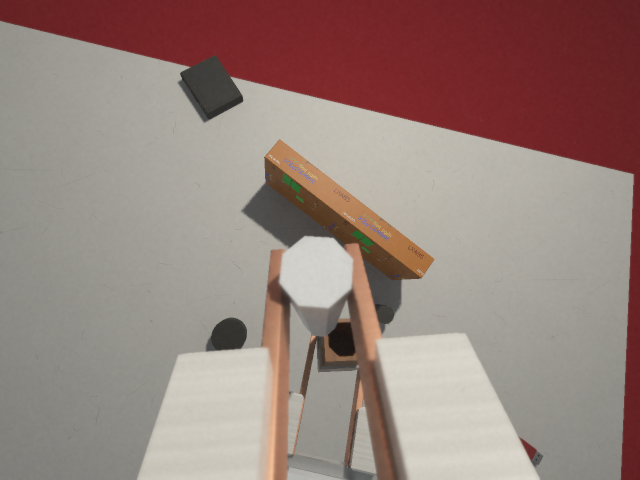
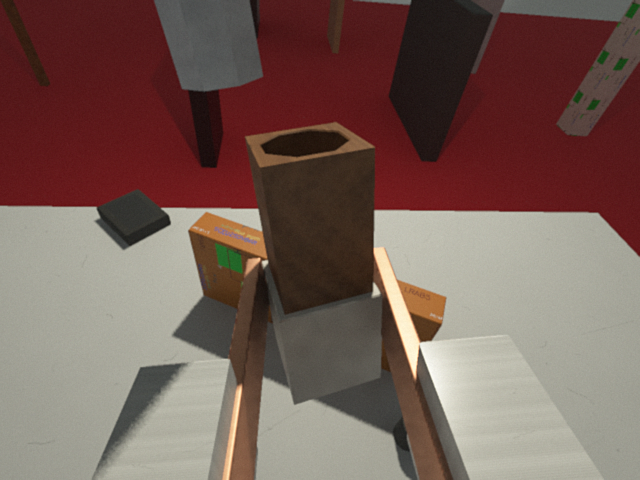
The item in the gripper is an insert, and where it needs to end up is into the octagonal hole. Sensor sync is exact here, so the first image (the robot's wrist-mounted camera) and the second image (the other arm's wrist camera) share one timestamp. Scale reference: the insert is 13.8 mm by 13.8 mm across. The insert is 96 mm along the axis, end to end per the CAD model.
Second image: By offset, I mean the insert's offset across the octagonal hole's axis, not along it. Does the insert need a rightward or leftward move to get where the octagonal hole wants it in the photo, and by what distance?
Rightward, 13 mm

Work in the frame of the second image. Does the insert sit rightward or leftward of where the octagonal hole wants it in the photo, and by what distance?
Leftward, 13 mm

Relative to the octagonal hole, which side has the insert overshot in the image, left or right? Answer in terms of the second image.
Left

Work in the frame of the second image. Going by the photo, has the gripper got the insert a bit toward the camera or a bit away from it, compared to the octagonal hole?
A bit away from the camera, 5 mm.

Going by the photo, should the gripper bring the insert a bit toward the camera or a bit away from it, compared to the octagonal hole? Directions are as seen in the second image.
A bit toward the camera, 5 mm.

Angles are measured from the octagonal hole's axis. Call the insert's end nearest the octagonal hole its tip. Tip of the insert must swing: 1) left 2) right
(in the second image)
1

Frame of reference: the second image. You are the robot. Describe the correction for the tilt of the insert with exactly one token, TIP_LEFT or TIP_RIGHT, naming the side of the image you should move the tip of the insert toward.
TIP_LEFT

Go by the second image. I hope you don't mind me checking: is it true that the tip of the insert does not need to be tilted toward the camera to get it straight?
No
